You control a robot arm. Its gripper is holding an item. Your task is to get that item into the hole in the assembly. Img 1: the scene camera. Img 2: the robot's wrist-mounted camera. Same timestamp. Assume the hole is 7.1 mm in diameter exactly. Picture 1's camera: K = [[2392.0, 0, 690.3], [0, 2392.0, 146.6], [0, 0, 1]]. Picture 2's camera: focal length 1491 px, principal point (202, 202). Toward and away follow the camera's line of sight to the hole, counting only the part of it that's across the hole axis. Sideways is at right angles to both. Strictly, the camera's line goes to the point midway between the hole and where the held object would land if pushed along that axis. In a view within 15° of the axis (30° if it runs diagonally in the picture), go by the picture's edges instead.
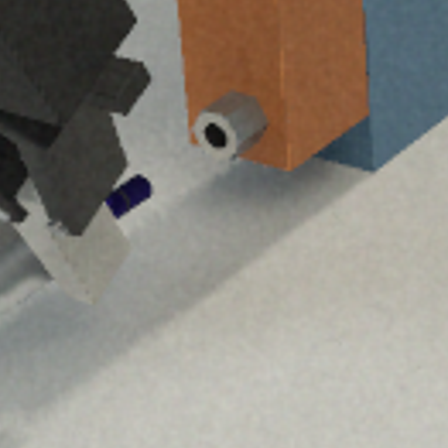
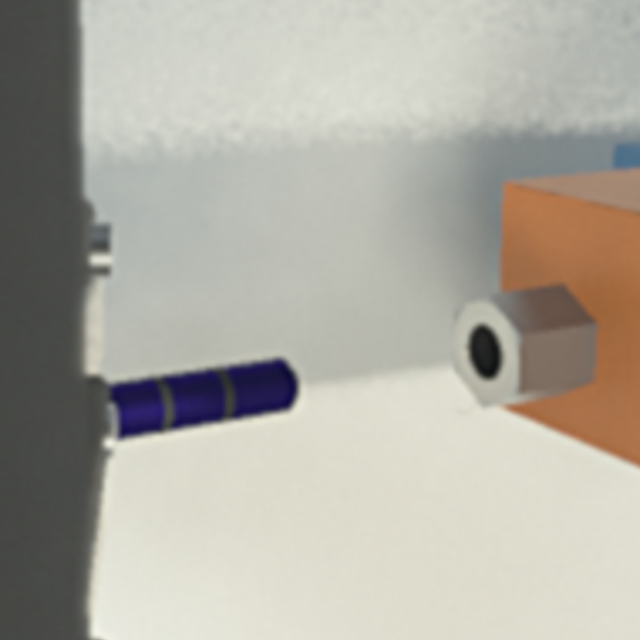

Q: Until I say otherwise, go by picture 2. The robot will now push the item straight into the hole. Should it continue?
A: Yes. It's lined up and straight, so slide it straight in.
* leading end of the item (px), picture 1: (144, 184)
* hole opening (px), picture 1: (215, 136)
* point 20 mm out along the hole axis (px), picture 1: (165, 170)
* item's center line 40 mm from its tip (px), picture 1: (31, 261)
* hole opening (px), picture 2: (485, 352)
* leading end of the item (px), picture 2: (289, 383)
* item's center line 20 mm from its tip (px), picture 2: (131, 409)
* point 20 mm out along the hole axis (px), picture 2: (348, 374)
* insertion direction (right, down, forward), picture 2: [0.89, -0.08, 0.46]
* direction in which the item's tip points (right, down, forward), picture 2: [0.89, -0.08, 0.46]
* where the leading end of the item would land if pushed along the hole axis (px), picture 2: (485, 352)
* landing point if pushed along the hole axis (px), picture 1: (215, 136)
